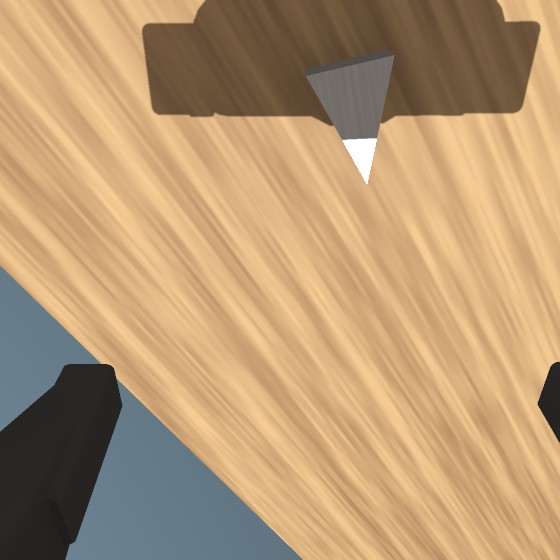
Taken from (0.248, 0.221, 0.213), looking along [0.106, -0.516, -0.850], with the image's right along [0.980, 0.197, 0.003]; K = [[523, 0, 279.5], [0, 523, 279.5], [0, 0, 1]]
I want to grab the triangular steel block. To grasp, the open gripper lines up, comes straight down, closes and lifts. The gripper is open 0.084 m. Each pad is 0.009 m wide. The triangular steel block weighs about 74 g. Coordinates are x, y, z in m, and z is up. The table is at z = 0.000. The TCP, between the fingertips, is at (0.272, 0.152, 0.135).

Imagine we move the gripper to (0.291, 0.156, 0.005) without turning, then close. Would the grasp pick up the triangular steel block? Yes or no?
Yes

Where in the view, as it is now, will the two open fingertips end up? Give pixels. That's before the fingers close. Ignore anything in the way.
(249, 164) and (454, 163)

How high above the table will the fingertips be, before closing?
0.005 m

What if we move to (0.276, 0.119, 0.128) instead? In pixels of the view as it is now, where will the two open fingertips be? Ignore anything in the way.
(137, 465) and (480, 463)

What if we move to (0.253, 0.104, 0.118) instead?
(57, 461) and (367, 459)
